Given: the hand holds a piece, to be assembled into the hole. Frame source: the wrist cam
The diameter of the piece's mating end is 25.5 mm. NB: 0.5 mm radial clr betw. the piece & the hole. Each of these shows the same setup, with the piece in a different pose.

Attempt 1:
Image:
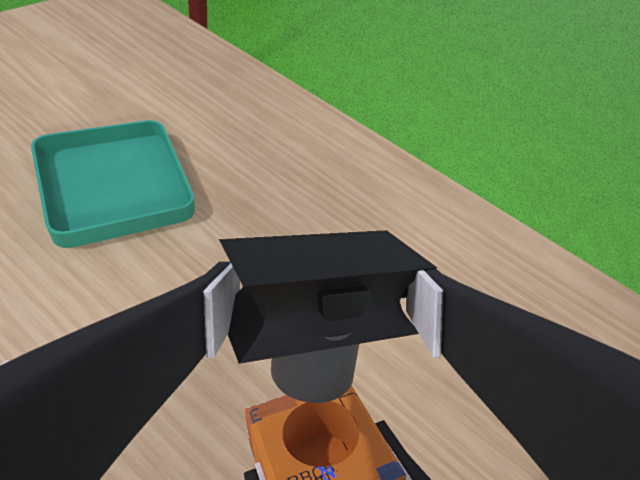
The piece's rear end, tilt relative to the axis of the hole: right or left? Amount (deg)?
right, 7°
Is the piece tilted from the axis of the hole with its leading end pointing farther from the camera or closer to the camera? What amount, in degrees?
closer, 8°
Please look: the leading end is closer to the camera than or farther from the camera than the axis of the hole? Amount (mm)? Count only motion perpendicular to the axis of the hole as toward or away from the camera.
closer, 2 mm

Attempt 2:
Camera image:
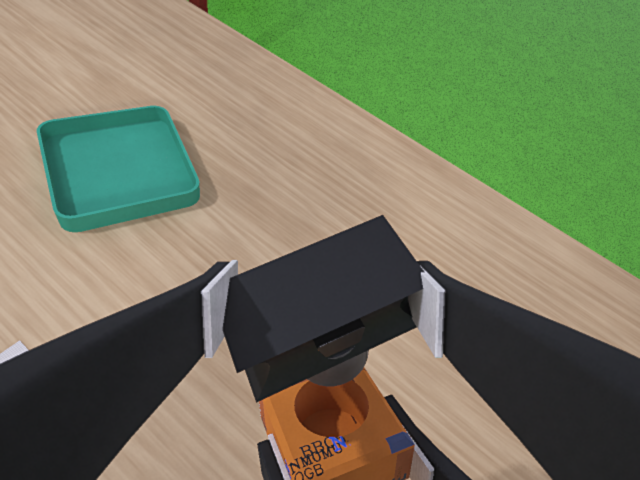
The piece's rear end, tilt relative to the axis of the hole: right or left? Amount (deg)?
left, 5°
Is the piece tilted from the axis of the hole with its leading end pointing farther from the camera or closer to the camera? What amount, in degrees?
farther, 21°
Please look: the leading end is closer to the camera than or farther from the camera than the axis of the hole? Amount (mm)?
farther, 4 mm

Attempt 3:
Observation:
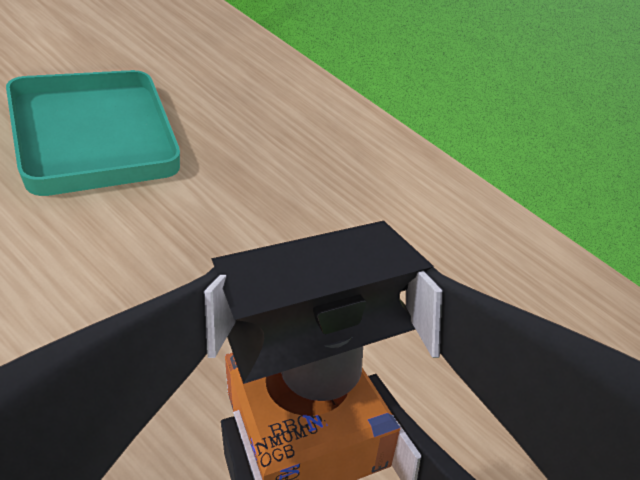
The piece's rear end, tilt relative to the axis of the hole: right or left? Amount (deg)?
left, 4°
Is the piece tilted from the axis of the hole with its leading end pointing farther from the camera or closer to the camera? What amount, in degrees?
0°
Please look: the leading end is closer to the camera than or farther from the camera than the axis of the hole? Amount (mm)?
farther, 3 mm

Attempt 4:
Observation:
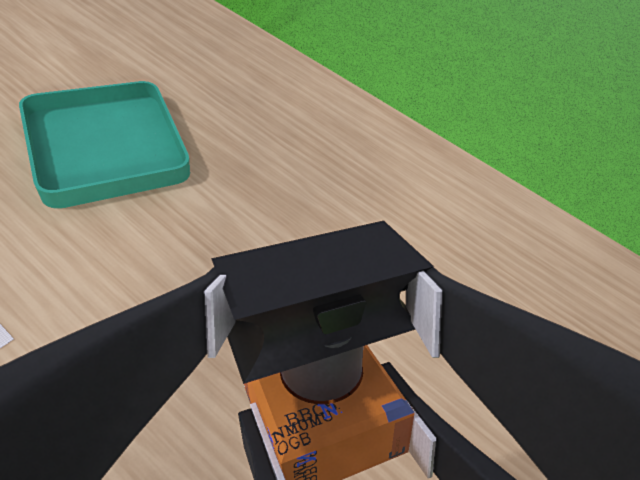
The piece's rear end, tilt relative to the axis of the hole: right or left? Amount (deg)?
0°
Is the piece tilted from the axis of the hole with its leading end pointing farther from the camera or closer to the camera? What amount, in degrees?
0°
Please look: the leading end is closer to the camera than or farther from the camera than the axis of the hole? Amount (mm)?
0 mm

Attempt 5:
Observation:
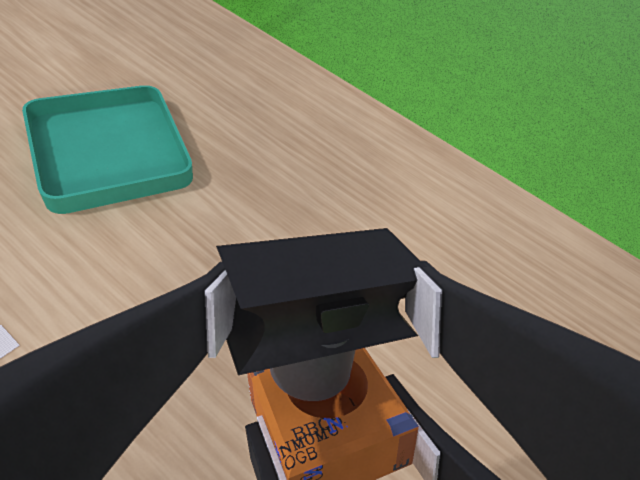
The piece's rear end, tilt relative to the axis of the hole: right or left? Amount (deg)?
right, 7°
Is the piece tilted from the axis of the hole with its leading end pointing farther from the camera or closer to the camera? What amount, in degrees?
closer, 1°
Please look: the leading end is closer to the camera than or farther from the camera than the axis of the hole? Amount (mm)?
0 mm

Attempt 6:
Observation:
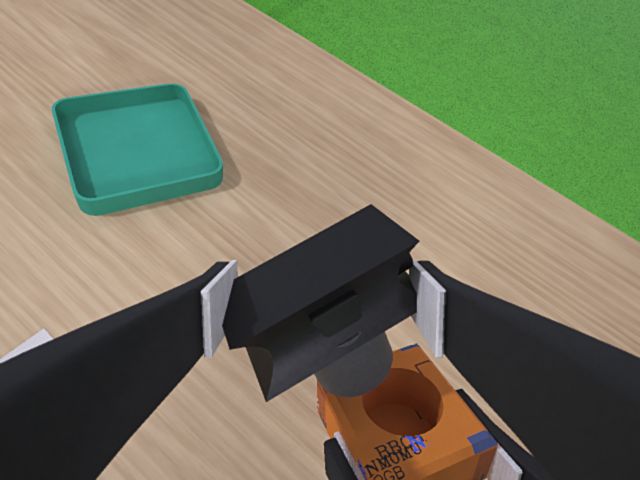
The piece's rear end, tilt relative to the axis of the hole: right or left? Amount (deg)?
left, 19°
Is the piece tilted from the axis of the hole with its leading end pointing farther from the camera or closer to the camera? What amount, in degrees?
farther, 5°
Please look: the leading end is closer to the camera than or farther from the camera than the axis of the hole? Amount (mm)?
farther, 1 mm

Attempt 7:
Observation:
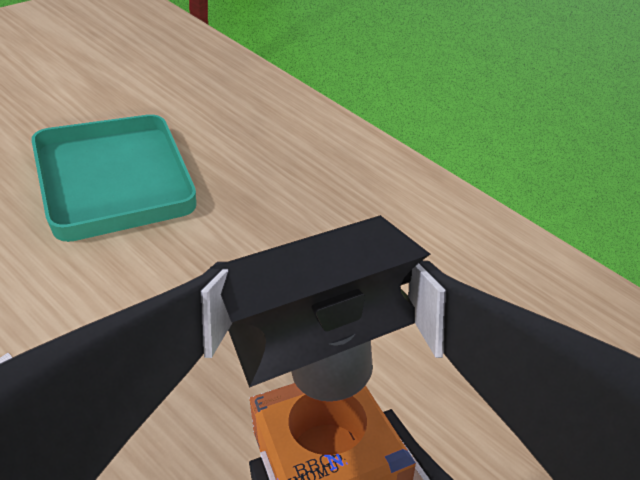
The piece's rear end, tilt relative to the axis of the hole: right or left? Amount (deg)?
left, 6°
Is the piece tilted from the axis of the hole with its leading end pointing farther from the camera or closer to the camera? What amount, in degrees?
0°
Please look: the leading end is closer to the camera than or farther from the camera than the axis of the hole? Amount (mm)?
farther, 2 mm

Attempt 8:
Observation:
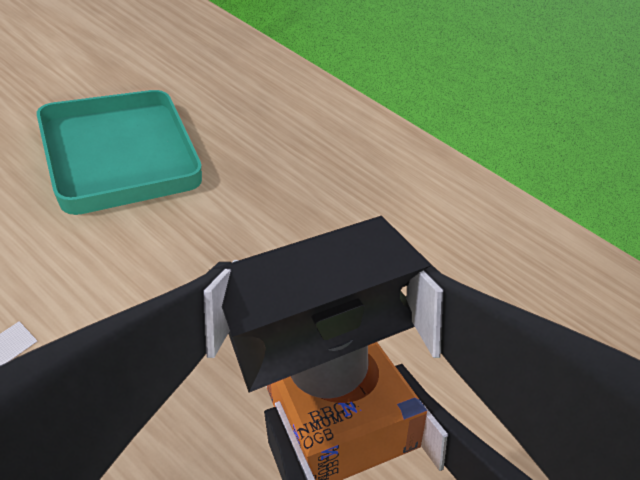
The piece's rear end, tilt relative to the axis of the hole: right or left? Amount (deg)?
left, 4°
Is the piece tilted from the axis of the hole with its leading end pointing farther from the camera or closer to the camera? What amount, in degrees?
farther, 5°
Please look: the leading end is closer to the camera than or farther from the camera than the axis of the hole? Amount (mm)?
closer, 6 mm
